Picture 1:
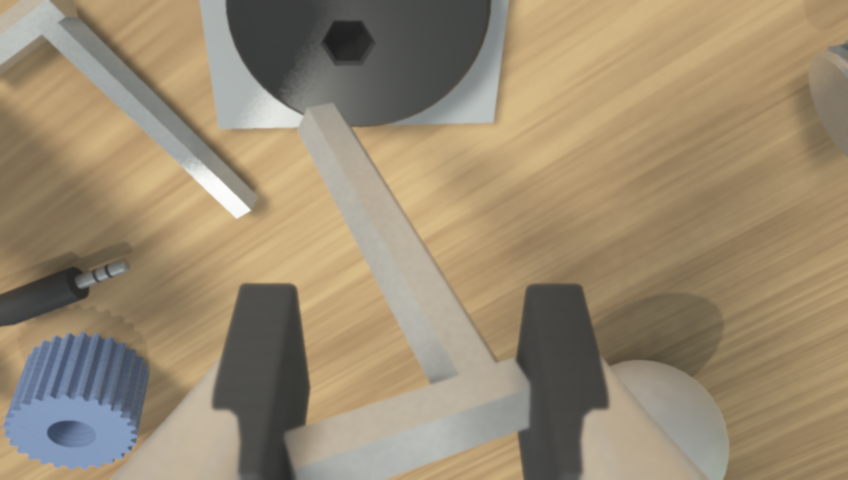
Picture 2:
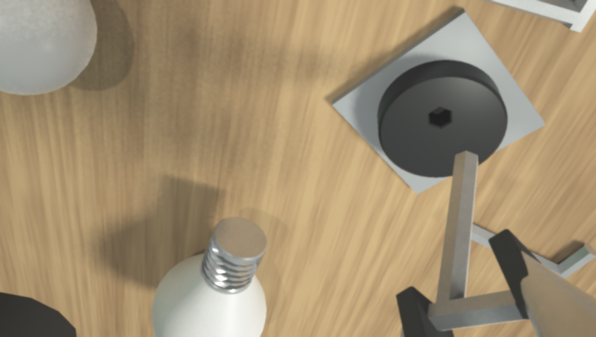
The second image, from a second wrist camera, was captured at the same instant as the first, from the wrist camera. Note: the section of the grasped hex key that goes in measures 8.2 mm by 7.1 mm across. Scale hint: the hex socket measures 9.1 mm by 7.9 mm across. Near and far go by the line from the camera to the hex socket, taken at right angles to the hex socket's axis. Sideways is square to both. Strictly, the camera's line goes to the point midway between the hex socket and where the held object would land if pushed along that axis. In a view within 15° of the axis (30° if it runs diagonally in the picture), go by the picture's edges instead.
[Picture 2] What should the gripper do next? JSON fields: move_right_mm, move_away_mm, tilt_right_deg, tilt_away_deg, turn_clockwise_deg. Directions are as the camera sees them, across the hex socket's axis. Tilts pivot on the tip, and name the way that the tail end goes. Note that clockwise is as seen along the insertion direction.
{"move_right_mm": -5.6, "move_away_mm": 1.5, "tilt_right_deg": 15, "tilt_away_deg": -5, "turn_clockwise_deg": 2}
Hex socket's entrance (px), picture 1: (348, 43)
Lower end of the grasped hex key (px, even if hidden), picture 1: (321, 123)
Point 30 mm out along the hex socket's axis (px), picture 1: (357, 126)
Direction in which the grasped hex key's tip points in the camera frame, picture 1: [-0.39, -0.61, 0.69]
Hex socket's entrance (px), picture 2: (440, 118)
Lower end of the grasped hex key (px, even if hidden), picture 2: (466, 158)
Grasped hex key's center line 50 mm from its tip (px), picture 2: (452, 287)
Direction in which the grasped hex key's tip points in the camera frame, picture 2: [0.28, -0.72, 0.63]
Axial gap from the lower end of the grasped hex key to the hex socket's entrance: 29.7 mm
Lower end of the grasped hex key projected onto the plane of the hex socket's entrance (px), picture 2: (453, 111)
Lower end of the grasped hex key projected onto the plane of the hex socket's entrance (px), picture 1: (317, 41)

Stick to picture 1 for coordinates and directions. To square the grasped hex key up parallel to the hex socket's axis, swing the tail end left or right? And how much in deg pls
Left, 15°

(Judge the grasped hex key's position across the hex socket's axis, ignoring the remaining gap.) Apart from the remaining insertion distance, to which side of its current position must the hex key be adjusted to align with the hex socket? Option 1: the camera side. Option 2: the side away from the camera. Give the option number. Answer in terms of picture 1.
2

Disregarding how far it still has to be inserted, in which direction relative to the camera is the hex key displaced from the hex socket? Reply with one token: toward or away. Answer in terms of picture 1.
toward
